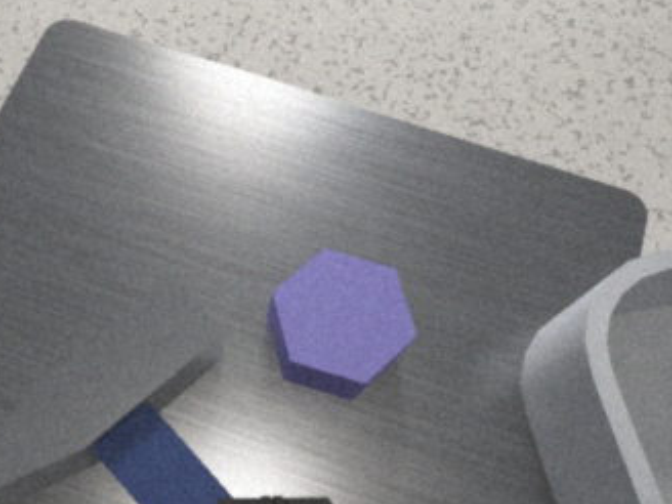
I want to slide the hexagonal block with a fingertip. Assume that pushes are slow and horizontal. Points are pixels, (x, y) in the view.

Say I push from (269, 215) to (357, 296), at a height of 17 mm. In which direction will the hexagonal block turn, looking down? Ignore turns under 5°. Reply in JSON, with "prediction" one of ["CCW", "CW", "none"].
{"prediction": "CW"}
